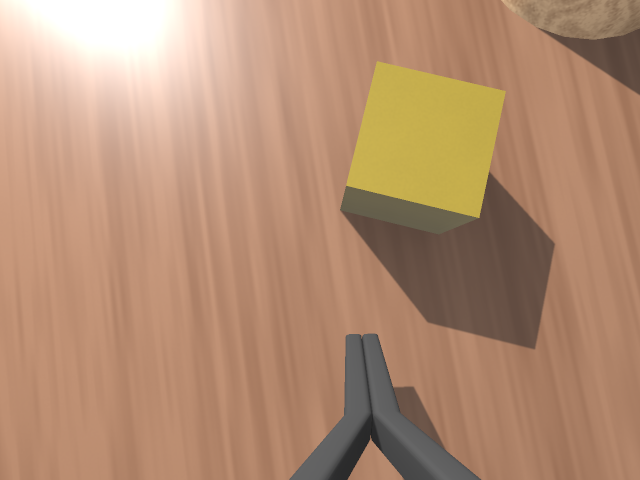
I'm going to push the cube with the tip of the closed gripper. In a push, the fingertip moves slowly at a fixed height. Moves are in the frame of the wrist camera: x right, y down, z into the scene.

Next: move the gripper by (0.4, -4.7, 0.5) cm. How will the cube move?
It slides, and turns clockwise by about 15° (seen from above).

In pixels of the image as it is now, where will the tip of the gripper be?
(373, 190)
